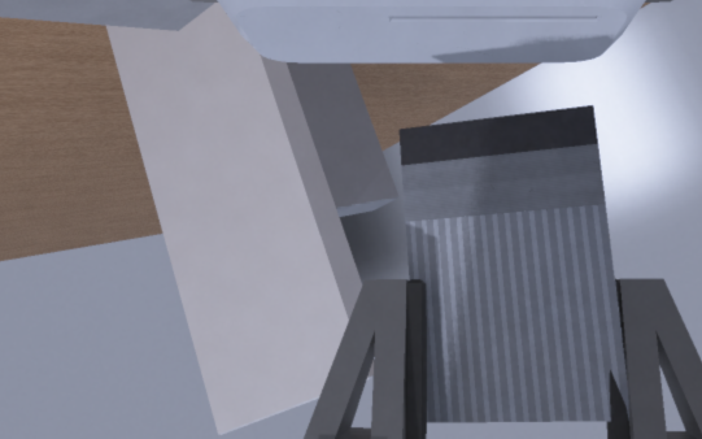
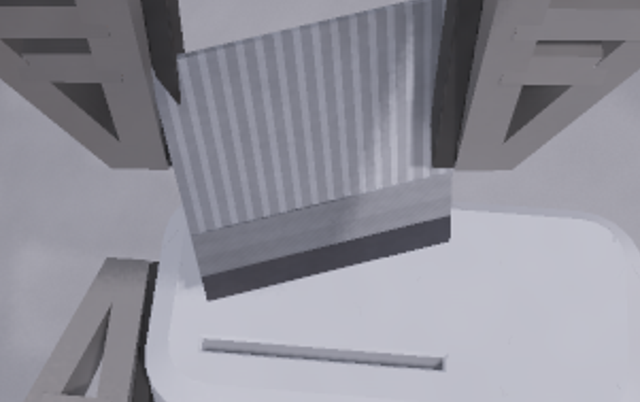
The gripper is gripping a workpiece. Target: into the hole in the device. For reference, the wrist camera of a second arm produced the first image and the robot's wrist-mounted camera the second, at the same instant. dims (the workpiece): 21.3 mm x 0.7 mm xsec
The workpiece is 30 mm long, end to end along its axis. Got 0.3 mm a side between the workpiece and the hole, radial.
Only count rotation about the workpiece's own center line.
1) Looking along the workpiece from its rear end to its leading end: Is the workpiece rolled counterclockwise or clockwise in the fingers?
Counterclockwise

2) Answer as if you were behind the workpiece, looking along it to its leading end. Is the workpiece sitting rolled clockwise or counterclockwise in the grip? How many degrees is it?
Counterclockwise, 14.4°

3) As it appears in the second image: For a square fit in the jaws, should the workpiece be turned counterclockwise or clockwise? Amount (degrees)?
Clockwise, 14.4°

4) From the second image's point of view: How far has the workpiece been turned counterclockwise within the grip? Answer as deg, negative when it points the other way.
14.4
